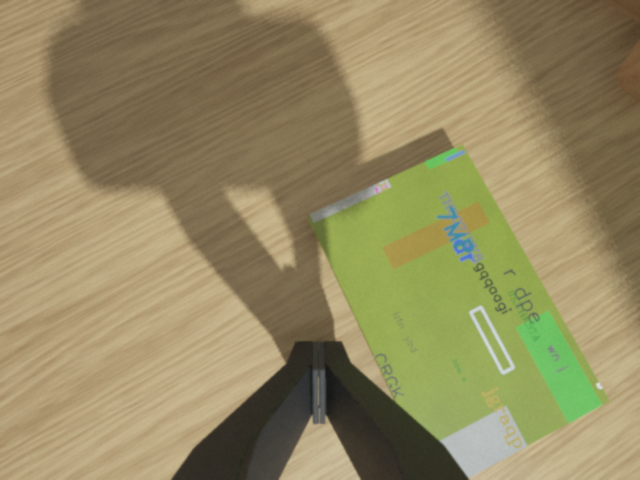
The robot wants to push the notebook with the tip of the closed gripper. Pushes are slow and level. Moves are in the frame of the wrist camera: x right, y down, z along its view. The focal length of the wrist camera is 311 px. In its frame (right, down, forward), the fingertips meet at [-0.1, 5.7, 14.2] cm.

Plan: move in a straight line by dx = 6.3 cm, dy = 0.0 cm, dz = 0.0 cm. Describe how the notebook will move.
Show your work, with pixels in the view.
The push goes from [318, 364] to [456, 364].
In the view, it goes mostly right.
The center of mass is at [447, 303].
The push's line passes below the center of mass.
Pushing right, below the center of mass, turns it counterclockwise.
Answer: It slides, and turns counterclockwise by about 30° (seen from above).

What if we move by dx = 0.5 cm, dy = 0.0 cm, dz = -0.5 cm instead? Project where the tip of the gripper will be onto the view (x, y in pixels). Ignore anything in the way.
[330, 369]

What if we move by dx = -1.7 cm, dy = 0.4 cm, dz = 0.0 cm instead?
[282, 373]

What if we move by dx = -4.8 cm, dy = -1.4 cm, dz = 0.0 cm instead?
[214, 333]
